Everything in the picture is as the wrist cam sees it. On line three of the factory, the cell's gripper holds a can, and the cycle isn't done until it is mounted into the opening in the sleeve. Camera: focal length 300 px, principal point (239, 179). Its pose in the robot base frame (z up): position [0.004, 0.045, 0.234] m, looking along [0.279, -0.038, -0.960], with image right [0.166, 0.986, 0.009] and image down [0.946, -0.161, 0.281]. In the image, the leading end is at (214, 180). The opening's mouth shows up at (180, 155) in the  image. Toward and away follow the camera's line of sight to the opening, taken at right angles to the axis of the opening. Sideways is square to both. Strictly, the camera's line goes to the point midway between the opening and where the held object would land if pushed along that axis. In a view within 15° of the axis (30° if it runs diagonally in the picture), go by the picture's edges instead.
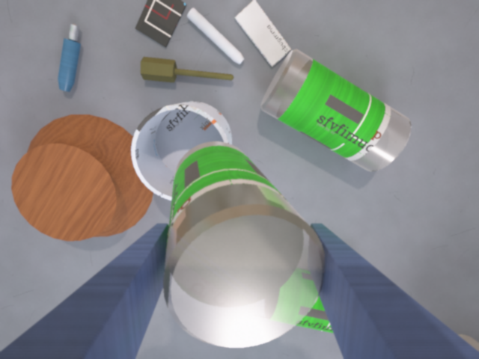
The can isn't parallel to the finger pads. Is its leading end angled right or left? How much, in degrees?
10 degrees left
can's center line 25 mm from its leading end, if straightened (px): (211, 195)
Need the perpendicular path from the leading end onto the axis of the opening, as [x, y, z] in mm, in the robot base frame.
[-14.2, -18.7, 0.0]
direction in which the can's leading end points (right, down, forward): [-0.18, -0.29, 0.94]
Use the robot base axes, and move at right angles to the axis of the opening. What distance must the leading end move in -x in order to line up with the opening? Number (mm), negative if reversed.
+14
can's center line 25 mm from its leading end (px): (220, 196)
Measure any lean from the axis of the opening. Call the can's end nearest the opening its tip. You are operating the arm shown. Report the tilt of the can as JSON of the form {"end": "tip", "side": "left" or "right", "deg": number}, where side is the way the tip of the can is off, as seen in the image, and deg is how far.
{"end": "tip", "side": "left", "deg": 9}
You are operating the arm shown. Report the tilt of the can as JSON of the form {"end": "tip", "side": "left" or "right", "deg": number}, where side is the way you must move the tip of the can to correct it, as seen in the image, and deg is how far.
{"end": "tip", "side": "right", "deg": 9}
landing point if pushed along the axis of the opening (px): (216, 173)
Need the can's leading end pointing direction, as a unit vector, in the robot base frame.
[-0.04, -0.16, -0.99]
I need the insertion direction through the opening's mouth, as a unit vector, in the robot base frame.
[0.00, 0.00, -1.00]
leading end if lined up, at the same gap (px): (176, 161)
